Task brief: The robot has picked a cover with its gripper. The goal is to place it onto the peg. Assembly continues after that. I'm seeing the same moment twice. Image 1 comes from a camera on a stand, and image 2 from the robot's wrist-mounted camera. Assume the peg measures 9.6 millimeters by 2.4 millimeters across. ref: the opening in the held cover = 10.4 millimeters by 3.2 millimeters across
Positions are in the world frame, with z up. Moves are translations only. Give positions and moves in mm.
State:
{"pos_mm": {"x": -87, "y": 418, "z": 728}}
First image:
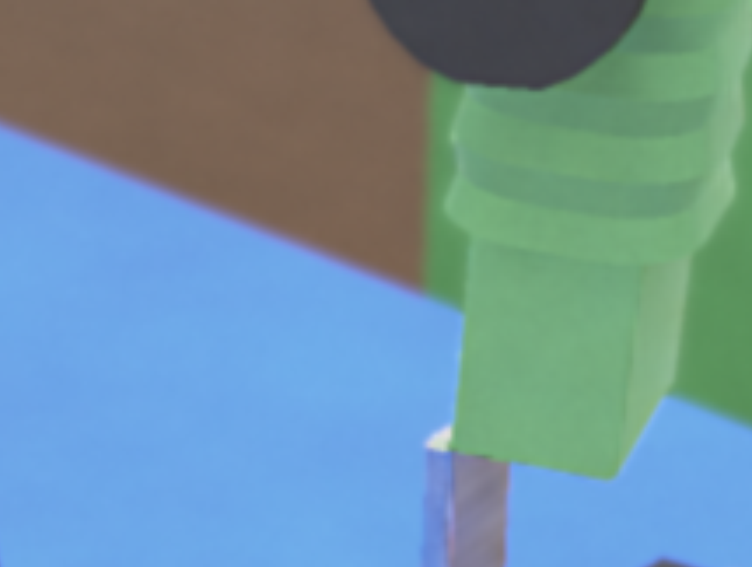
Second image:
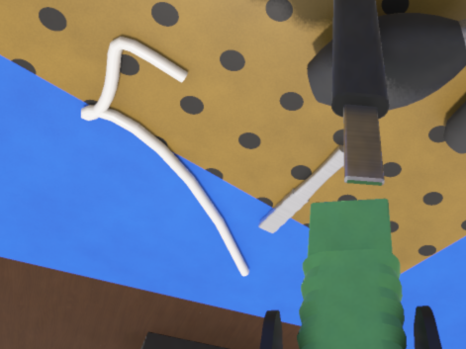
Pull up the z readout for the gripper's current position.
728 mm

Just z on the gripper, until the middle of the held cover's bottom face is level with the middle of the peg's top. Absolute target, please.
{"x": -87, "y": 418, "z": 725}
